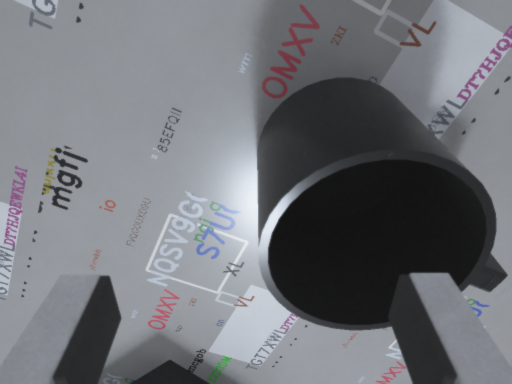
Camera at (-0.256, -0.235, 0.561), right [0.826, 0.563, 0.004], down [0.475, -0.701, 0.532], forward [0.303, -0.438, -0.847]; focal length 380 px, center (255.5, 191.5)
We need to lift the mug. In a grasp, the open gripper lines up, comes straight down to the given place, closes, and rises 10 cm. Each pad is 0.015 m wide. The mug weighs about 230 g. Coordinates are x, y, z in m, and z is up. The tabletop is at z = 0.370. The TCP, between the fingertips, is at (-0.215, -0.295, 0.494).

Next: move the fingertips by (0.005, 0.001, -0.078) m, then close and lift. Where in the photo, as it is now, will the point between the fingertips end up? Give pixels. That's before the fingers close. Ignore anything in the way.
(264, 159)

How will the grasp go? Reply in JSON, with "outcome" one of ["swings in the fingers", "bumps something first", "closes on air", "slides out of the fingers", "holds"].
{"outcome": "holds"}
